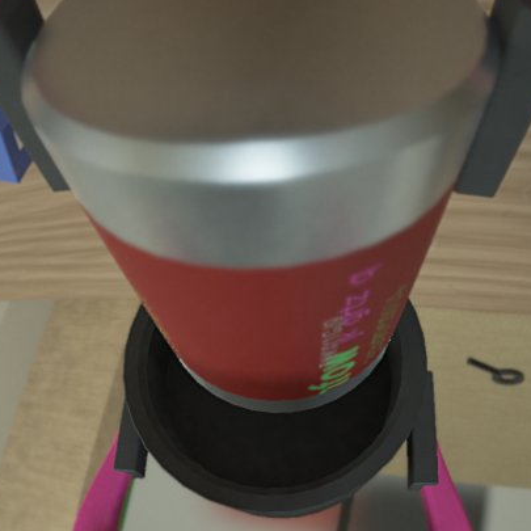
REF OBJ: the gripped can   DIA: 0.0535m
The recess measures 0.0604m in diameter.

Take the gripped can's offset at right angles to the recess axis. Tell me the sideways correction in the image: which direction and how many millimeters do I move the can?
Left, 4 mm
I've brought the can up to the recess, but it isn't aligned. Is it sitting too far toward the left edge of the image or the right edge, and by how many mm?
The right edge, 4 mm
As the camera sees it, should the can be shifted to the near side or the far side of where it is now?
the near side
